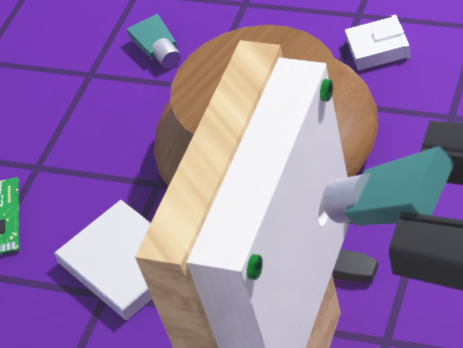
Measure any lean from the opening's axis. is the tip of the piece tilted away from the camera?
yes
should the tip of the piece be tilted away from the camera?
no
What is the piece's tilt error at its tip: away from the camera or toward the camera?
The tip is off by 31° away from the camera.
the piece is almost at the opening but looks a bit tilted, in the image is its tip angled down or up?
its tip is angled down.
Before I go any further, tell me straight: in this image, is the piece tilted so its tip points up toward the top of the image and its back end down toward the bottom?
No
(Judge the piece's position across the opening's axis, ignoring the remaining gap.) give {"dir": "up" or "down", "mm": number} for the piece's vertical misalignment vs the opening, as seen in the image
{"dir": "up", "mm": 2.1}
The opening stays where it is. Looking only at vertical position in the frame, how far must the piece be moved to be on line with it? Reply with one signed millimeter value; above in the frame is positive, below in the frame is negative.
-2.1 mm
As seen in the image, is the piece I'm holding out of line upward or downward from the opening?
upward
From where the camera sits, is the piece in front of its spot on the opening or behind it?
in front
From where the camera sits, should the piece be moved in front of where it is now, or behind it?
behind
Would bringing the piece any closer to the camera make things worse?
Yes
